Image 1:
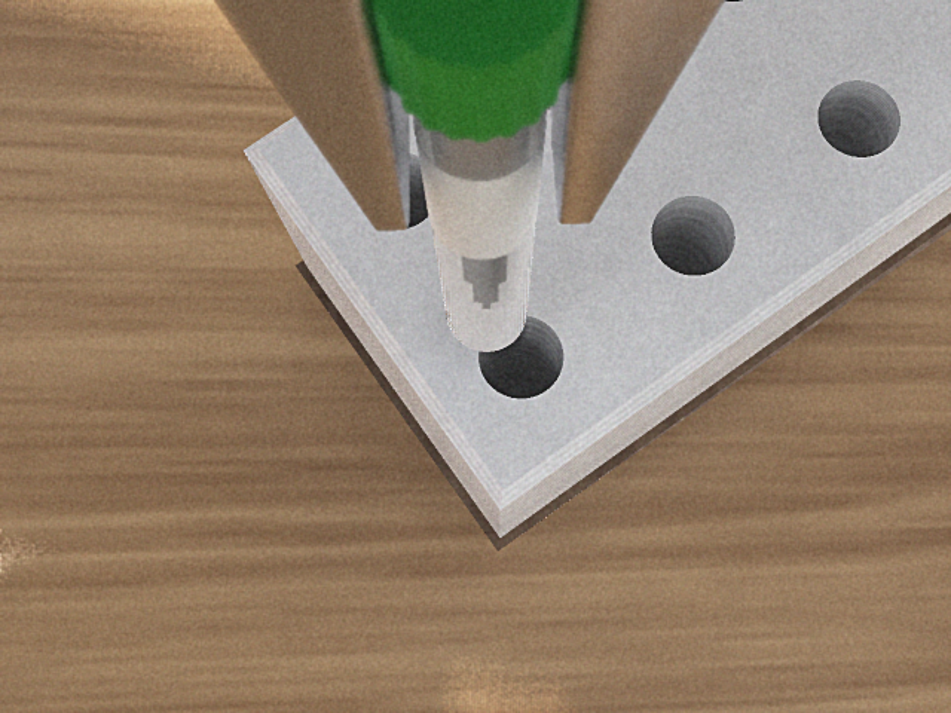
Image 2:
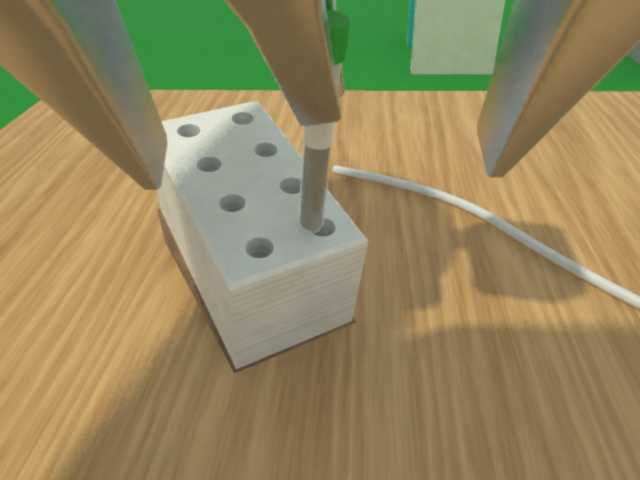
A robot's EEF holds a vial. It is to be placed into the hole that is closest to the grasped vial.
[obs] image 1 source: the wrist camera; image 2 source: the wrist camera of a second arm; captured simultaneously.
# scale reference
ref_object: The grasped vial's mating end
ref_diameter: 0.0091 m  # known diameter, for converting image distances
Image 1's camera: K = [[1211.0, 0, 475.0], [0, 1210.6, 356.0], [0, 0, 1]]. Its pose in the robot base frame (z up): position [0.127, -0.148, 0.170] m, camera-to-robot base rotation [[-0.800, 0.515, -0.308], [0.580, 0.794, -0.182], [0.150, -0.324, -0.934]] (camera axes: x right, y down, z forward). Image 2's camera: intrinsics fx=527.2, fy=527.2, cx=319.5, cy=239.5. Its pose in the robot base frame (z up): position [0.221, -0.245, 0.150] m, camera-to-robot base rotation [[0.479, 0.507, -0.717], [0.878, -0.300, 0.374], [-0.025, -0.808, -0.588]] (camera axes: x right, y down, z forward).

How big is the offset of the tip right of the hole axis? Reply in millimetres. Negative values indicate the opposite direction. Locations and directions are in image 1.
-3.9
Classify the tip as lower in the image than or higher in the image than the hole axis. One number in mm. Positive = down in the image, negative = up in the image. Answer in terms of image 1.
-4.1
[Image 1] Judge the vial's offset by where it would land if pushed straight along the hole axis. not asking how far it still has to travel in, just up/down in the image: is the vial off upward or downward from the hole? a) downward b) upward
b
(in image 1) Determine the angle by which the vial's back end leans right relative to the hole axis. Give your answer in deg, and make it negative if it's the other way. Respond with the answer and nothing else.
0
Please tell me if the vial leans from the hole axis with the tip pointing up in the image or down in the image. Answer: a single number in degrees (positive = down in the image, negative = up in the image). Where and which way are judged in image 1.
0
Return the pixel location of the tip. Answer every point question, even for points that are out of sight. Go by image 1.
(486, 314)
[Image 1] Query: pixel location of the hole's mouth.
(521, 356)
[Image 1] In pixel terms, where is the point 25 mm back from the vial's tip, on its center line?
(484, 248)
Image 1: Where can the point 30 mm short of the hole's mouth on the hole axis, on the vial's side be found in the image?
(526, 288)
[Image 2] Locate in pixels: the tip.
(310, 225)
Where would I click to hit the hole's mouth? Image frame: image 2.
(322, 226)
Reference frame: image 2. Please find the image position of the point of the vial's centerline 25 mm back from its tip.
(315, 170)
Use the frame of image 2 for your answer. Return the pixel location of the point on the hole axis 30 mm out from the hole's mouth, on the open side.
(329, 162)
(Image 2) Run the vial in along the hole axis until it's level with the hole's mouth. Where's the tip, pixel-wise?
(309, 232)
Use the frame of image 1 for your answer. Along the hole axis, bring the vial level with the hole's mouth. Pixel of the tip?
(487, 322)
